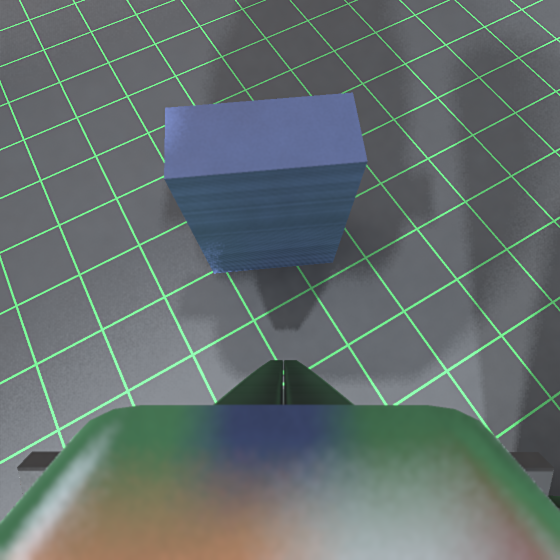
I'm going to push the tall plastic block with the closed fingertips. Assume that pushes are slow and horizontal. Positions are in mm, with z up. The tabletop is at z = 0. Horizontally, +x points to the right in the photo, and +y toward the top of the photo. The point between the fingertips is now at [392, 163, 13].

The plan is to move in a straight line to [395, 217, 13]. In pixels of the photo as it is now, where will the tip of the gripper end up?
[291, 240]

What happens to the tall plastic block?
It slides, and turns counterclockwise by about 15° (seen from above).
